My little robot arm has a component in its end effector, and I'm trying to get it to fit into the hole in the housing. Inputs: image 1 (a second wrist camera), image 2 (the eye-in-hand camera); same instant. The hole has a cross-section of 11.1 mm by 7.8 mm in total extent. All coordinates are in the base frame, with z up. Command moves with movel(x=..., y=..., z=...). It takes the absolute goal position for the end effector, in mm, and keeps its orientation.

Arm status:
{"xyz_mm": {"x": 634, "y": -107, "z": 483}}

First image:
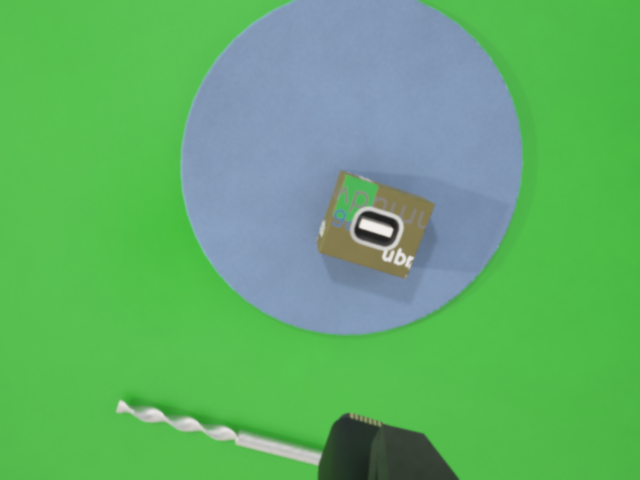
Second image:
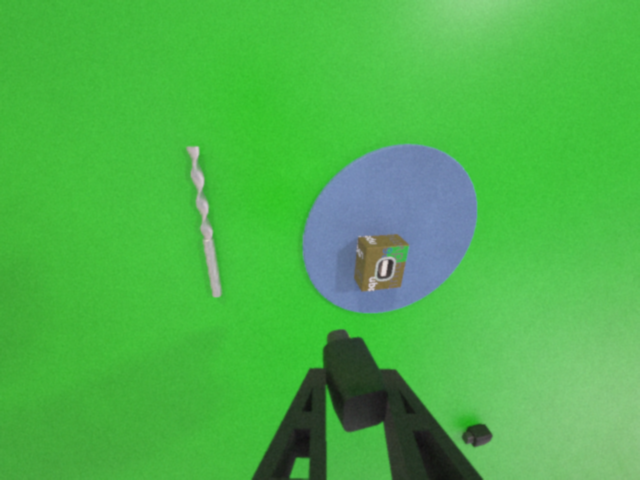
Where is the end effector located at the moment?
{"x": 634, "y": -107, "z": 483}
